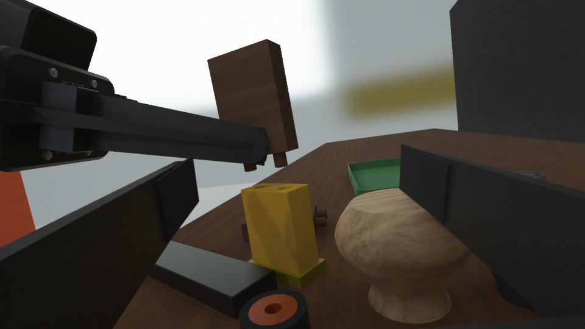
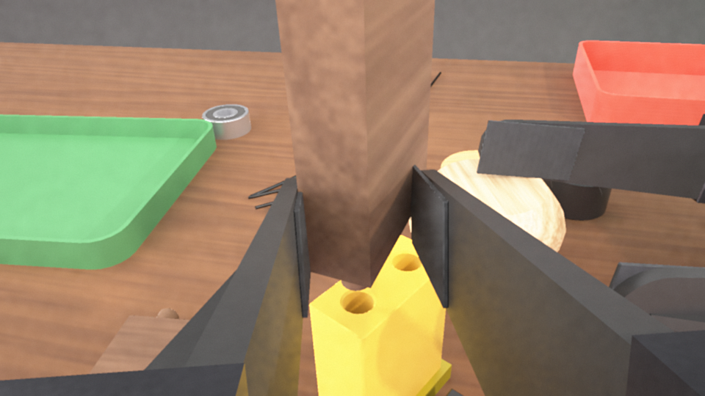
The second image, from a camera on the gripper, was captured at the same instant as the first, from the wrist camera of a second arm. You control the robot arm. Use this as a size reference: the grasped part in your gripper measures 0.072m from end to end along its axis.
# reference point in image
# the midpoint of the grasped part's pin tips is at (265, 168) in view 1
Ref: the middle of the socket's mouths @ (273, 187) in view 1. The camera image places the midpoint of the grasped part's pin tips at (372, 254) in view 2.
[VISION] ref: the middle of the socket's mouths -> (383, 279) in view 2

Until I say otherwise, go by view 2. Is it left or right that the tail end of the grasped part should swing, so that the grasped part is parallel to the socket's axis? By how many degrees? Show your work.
Leading end at (372, 254)
50 mm back along its center line: (369, 77)
If it were straight, that would be at (370, 75)
The difference has a component of 1.5 px left
At about 4.6 px/mm, that's 1.5 / 4.6 = 0.3 mm
Its tail end leans asin(0.3 / 50) = 0° that way
Answer: 0°
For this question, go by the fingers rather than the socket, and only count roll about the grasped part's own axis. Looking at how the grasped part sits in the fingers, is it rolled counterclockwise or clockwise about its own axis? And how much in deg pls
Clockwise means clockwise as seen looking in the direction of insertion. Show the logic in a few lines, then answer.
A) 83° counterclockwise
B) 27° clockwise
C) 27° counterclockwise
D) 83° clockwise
Across its leading end, its midline runs from (359, 251) to (386, 258)
Square in the fingers, that would run from (358, 255) to (386, 253)
So it's rolled about 27° clockwise
Answer: B
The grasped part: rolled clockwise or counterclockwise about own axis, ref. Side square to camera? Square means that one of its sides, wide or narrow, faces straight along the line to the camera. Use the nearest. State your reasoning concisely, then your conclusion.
Across its leading end, its midline runs from (359, 251) to (386, 258)
Square to the camera, that would run from (358, 255) to (387, 254)
So it's rolled about 22° clockwise
Answer: Clockwise
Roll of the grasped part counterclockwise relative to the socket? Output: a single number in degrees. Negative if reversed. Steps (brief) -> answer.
Across its leading end, its midline runs from (359, 251) to (386, 258)
Matched to the socket, that would run from (362, 249) to (383, 260)
So it's rolled about 18° counterclockwise
Answer: 18
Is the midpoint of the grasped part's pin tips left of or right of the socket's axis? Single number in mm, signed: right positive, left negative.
-3.0
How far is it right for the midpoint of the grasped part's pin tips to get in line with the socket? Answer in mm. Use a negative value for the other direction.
3.0
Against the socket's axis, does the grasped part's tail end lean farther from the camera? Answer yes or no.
No
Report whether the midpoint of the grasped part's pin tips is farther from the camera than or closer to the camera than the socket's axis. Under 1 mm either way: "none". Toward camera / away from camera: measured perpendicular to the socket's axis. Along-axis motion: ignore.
Closer
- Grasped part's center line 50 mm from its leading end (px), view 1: (250, 88)
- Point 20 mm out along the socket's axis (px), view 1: (267, 155)
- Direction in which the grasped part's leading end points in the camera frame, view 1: [0.18, 0.98, 0.12]
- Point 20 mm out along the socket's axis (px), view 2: (383, 222)
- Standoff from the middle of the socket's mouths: 11.6 mm
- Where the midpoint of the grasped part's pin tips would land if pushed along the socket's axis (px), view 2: (373, 287)
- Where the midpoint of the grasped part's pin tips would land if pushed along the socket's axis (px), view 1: (268, 186)
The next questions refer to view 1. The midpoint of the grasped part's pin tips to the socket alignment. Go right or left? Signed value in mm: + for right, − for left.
2.6
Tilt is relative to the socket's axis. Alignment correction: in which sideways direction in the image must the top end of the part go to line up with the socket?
Right
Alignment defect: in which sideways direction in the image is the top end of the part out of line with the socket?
Left
